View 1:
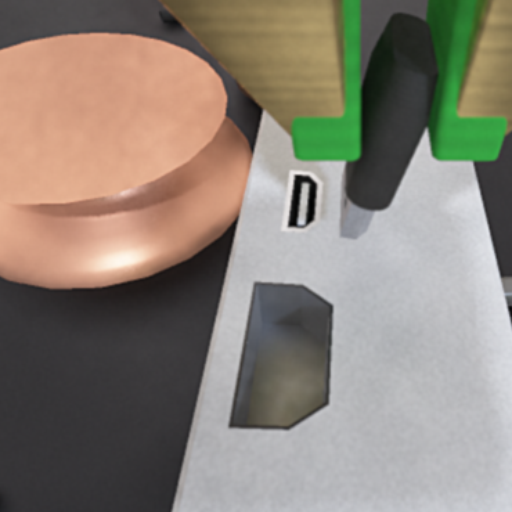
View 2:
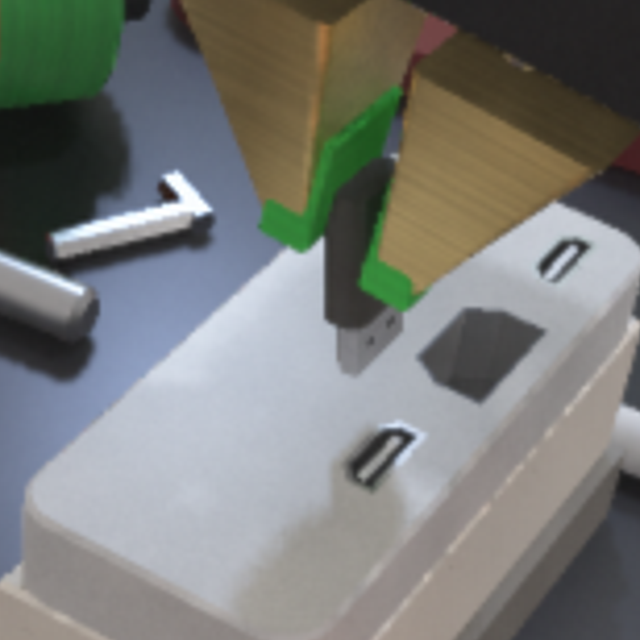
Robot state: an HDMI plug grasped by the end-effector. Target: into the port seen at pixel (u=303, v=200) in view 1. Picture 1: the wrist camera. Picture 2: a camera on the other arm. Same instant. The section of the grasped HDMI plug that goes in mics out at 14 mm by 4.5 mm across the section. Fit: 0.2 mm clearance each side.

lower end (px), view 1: [353, 207]
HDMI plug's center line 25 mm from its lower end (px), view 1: [401, 76]
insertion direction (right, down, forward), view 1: [-0.12, 0.60, 0.79]
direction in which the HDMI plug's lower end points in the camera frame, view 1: [-0.25, 0.58, 0.77]
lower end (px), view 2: [367, 351]
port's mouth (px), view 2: [380, 454]
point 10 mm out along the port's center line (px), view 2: [390, 402]
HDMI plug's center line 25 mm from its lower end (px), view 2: [369, 206]
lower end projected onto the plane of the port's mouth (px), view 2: [359, 396]
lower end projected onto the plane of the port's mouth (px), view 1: [348, 240]

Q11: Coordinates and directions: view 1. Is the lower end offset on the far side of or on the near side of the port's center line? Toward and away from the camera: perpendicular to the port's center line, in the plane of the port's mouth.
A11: near side

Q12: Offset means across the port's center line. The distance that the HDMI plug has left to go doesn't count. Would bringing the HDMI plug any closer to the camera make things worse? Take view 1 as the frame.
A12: Yes

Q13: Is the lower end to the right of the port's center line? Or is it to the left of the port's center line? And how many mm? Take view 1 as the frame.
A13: right, 9 mm

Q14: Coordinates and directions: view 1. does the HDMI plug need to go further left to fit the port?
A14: yes
